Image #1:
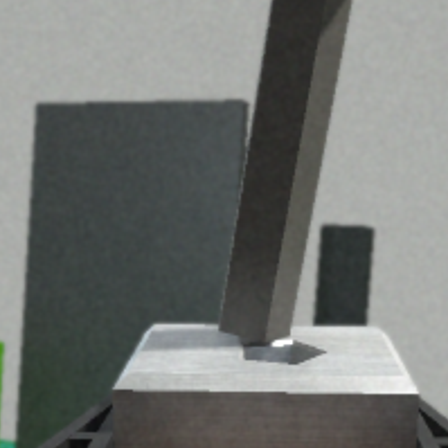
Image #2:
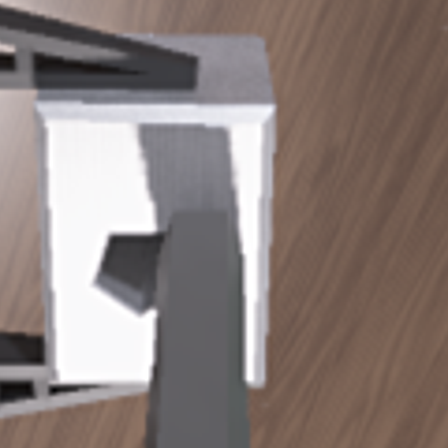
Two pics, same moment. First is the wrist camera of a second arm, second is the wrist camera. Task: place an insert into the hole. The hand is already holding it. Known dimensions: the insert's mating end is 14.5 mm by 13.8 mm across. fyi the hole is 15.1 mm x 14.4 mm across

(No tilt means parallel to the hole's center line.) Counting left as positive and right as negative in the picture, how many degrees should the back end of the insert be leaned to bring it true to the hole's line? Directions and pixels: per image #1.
9.1°
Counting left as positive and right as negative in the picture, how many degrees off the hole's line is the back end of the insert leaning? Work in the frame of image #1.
-9.1°
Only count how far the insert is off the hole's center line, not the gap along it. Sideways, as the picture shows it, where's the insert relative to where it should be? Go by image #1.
Too far left
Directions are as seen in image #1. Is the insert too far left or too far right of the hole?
left
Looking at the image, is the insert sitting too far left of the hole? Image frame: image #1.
Yes
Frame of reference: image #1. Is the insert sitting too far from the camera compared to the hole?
Yes
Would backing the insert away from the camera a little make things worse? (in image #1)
Yes
